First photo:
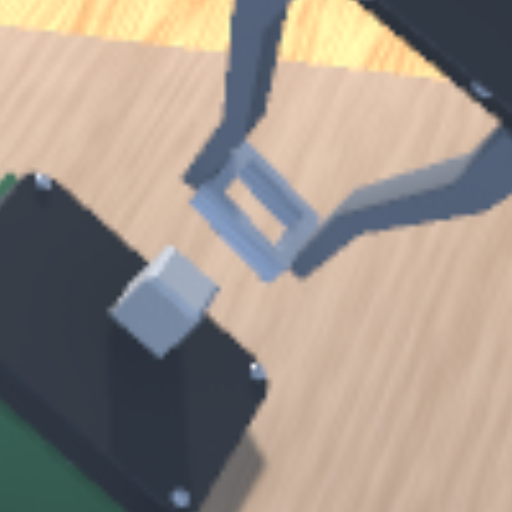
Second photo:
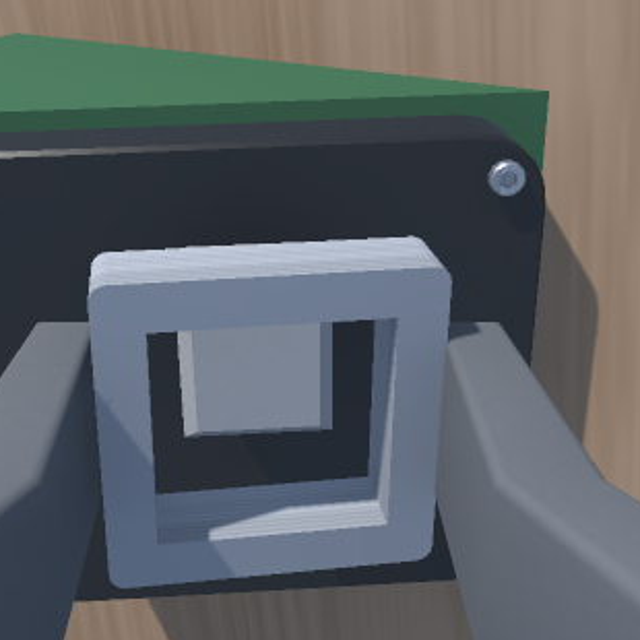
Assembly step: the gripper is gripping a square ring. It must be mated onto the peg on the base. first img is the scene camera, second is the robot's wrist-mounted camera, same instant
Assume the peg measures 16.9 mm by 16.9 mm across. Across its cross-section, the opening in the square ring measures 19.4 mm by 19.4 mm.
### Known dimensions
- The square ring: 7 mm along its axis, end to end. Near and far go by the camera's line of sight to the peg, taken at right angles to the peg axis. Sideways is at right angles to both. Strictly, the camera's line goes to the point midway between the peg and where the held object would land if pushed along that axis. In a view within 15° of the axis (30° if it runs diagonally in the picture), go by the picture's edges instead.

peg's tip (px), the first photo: (187, 280)
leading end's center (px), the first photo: (246, 218)
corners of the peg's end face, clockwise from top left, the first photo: (175, 248), (217, 285), (198, 313), (156, 276)
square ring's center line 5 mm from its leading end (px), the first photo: (260, 207)
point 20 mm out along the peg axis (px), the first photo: (236, 234)
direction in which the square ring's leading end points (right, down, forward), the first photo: [-0.55, 0.49, 0.68]
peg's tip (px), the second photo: (257, 375)
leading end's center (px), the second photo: (262, 391)
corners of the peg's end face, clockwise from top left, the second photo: (190, 322), (319, 316), (320, 425), (197, 432)
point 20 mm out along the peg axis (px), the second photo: (266, 489)
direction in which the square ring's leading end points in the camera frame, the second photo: [-0.13, -0.36, 0.92]
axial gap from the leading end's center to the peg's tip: 19 mm
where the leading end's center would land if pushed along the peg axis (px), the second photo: (254, 297)
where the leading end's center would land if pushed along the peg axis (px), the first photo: (200, 261)
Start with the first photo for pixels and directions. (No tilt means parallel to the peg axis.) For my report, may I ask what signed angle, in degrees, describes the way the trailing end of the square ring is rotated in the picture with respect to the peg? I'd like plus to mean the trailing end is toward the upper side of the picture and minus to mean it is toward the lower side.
-5°
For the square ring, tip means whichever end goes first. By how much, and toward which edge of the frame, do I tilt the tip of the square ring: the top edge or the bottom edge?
5° toward the bottom edge
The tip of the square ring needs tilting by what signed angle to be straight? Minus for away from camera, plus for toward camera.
-2°
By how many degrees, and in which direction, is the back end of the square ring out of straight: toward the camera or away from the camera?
2°, away from the camera
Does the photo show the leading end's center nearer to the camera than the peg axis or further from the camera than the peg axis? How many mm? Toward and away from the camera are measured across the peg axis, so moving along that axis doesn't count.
further, 9 mm
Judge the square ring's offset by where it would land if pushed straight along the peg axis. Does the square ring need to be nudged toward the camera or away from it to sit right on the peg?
Toward it
